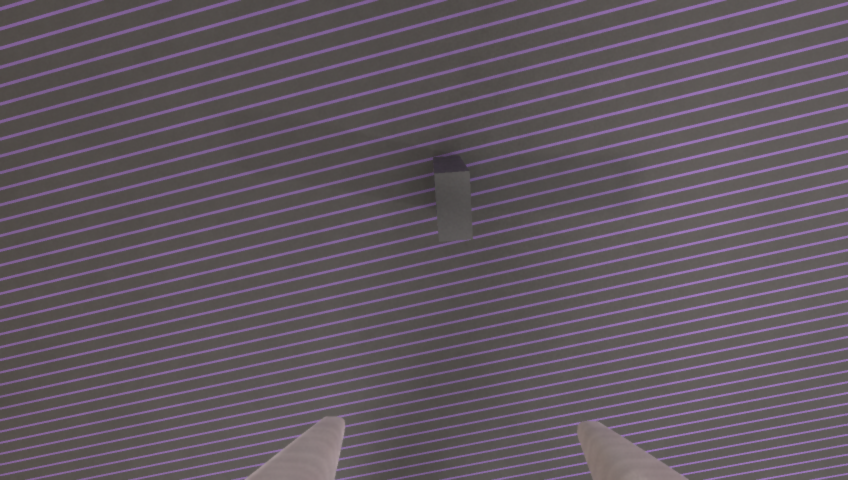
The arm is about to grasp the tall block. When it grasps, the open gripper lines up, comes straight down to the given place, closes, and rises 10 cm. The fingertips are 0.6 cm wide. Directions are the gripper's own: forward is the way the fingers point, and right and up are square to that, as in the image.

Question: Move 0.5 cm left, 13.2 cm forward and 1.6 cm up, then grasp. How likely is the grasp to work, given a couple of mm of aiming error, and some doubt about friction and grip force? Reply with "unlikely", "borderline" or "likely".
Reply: borderline

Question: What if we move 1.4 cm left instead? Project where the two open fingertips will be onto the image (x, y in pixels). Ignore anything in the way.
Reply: (293, 423) and (525, 427)

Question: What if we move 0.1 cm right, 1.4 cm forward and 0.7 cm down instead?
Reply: (358, 411) and (563, 414)

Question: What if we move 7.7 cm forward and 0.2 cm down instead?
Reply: (377, 306) and (519, 308)
